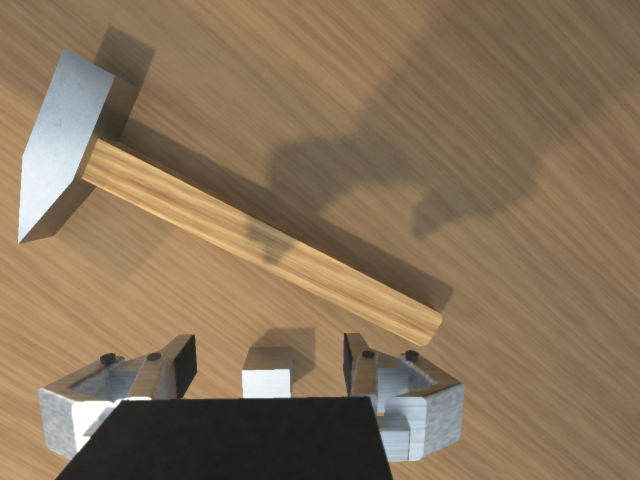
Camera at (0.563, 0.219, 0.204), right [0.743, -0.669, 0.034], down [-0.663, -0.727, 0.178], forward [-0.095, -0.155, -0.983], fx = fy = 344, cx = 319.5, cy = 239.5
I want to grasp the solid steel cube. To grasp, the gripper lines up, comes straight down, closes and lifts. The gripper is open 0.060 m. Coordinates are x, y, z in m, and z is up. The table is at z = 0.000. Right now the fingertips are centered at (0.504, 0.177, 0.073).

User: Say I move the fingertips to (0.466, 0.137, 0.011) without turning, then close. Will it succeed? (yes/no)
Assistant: yes

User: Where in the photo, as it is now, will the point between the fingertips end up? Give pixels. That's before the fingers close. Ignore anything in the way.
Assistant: (281, 384)

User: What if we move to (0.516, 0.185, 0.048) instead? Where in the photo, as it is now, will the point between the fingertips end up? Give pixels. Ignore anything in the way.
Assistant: (282, 299)

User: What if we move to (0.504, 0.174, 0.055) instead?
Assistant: (279, 338)

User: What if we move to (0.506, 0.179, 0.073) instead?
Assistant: (270, 345)

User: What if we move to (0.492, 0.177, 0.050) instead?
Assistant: (256, 345)
